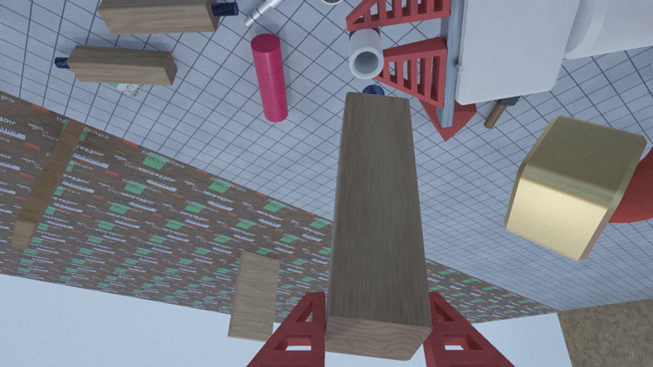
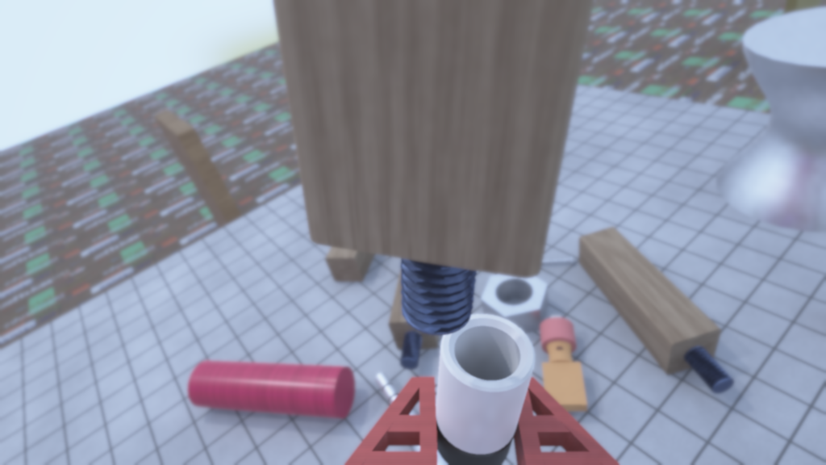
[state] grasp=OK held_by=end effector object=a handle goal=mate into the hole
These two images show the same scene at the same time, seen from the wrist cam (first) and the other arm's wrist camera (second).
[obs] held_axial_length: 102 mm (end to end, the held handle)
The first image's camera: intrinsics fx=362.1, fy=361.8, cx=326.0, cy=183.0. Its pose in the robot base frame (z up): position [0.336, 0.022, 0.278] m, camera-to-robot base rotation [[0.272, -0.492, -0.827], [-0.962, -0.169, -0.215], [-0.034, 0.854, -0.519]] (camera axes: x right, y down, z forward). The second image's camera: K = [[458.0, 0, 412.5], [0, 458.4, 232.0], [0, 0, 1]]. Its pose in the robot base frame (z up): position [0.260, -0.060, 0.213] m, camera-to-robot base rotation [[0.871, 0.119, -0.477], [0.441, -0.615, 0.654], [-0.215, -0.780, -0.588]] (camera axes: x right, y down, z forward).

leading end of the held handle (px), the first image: (373, 94)
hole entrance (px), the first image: (366, 64)
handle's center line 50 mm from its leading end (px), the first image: (372, 179)
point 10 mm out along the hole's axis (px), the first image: (367, 75)
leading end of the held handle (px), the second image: (436, 310)
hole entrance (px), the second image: (487, 348)
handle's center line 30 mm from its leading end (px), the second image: (444, 100)
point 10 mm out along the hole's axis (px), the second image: (495, 304)
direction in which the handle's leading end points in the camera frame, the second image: [0.01, 0.81, 0.59]
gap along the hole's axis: 10.5 mm
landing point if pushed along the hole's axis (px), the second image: (434, 356)
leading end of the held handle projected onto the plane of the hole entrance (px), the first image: (371, 81)

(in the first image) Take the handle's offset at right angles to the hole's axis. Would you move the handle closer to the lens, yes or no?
Yes

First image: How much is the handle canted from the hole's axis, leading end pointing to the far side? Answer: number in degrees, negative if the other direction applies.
-1

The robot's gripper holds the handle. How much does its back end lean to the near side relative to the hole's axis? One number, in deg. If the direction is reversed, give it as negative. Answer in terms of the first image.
-1

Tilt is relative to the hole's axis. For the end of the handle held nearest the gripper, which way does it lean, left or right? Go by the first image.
left

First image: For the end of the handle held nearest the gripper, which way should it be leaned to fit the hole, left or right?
right

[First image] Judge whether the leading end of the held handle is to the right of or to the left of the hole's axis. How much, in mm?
right, 1.7 mm

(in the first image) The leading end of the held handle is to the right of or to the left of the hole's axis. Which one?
right
